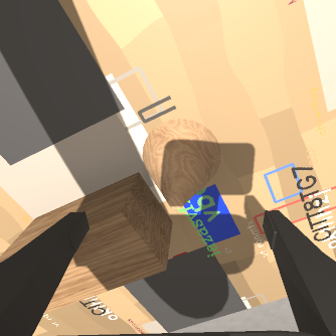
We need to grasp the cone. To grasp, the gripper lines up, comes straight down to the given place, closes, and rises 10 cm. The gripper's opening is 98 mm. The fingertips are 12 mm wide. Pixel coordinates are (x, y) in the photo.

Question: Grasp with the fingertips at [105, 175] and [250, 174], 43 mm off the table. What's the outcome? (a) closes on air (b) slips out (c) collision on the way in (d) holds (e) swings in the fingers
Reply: d
